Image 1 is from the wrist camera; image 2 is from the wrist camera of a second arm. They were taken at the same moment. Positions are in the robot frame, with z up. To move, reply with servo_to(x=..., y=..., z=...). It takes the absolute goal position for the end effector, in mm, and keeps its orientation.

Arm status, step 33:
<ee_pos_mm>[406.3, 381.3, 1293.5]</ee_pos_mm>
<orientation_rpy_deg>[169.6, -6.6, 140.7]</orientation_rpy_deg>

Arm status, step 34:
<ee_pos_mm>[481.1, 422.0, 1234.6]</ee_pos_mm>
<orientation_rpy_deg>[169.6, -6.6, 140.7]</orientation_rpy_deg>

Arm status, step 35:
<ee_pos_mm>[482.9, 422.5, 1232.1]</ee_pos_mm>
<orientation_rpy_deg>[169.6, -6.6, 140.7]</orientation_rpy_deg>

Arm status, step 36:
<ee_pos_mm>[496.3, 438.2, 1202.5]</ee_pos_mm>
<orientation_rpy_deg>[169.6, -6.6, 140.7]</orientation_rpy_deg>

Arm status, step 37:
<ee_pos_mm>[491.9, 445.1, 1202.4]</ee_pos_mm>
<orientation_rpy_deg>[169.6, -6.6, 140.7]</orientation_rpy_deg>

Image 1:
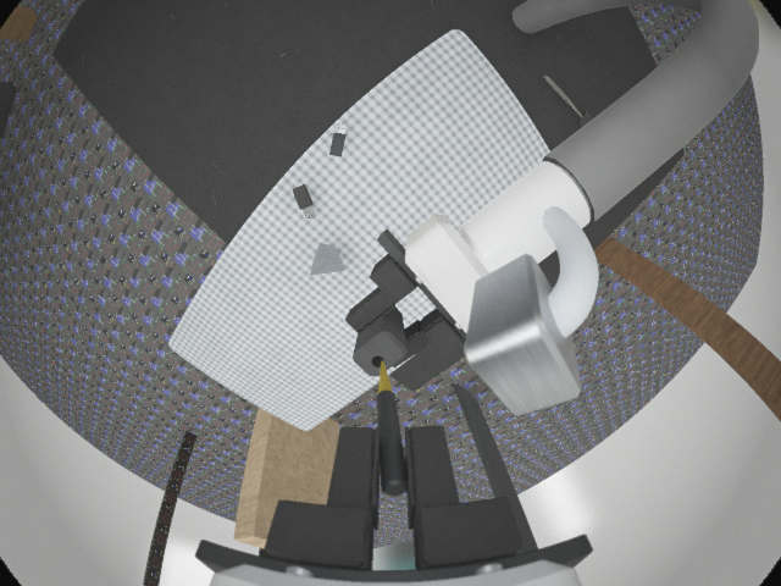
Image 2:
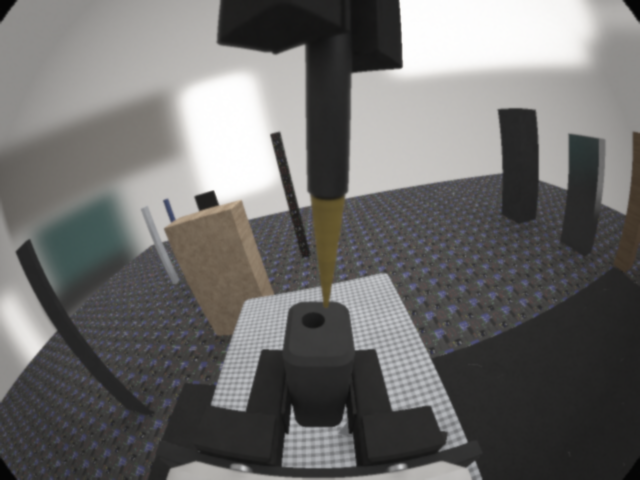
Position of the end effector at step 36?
[496.3, 438.2, 1202.5]
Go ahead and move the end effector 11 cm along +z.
servo_to(x=491.9, y=445.1, z=1312.4)
